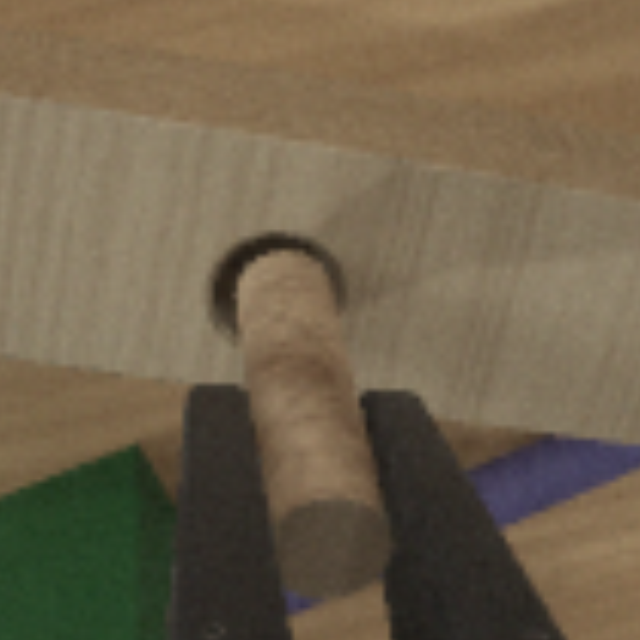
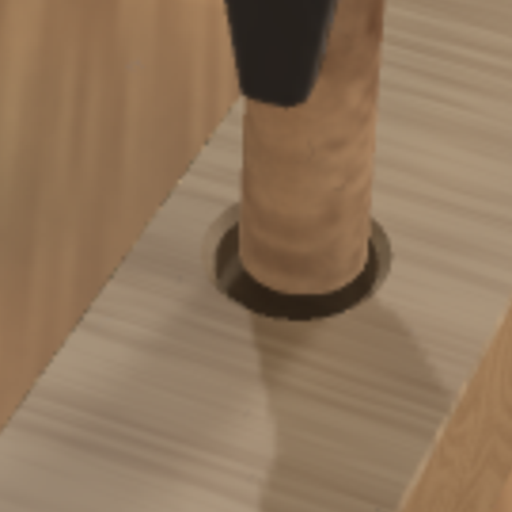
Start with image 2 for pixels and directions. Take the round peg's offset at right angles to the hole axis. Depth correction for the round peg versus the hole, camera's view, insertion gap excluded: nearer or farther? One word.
farther
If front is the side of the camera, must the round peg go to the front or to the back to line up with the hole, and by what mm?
To the back, 0.9 mm.
